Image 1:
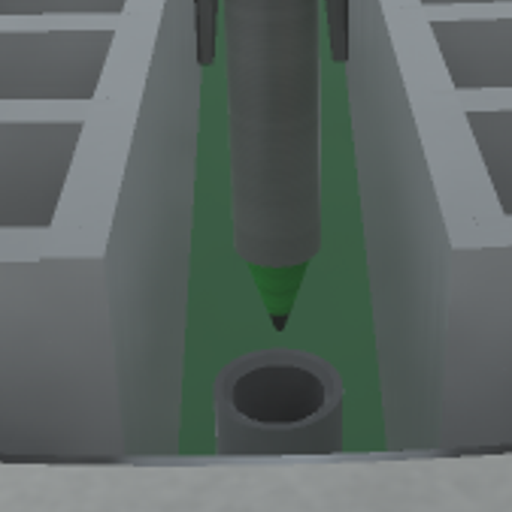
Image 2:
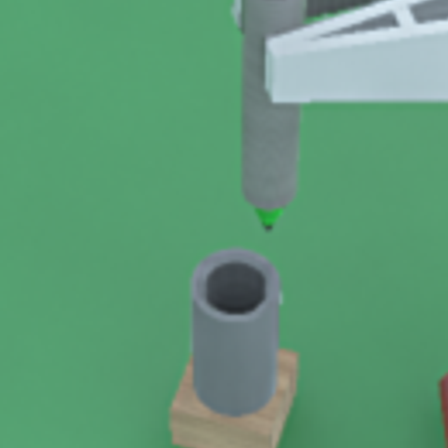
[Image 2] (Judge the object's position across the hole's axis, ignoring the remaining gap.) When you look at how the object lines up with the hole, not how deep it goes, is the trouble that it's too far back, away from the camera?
Yes
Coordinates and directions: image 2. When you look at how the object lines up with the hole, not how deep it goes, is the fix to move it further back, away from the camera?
No
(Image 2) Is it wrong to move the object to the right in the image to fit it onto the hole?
Yes
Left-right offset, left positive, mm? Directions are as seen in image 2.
-7.4 mm
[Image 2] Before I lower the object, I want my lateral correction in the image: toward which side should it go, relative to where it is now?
The left.
